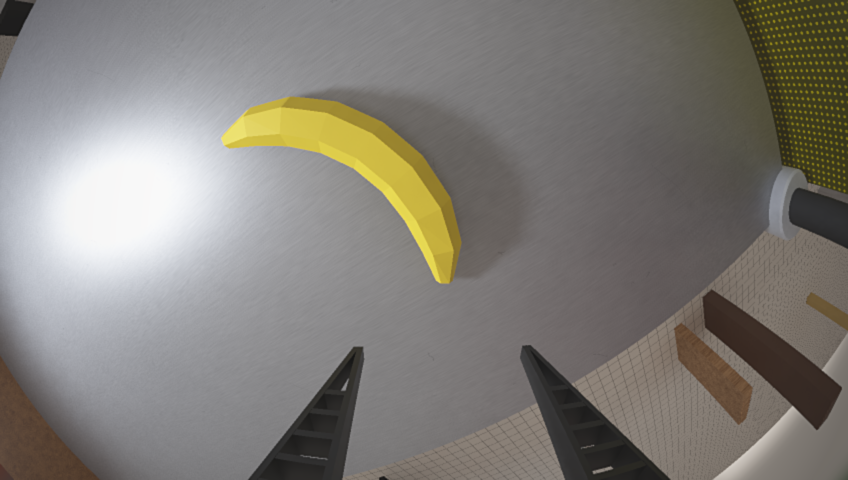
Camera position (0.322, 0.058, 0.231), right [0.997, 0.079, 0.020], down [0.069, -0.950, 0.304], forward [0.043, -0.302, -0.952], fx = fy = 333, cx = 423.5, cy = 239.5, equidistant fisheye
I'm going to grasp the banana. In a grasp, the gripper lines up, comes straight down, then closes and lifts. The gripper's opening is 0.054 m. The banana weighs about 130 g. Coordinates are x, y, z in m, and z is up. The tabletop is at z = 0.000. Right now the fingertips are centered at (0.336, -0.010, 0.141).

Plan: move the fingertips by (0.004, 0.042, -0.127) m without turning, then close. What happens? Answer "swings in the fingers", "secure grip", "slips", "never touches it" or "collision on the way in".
collision on the way in

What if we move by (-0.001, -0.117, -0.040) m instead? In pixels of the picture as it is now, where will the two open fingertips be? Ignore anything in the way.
(375, 454) and (459, 455)

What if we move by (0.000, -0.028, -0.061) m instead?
(379, 325) and (479, 325)

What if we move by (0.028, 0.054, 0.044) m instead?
(506, 255) and (729, 254)

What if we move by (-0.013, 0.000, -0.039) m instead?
(347, 297) and (469, 299)
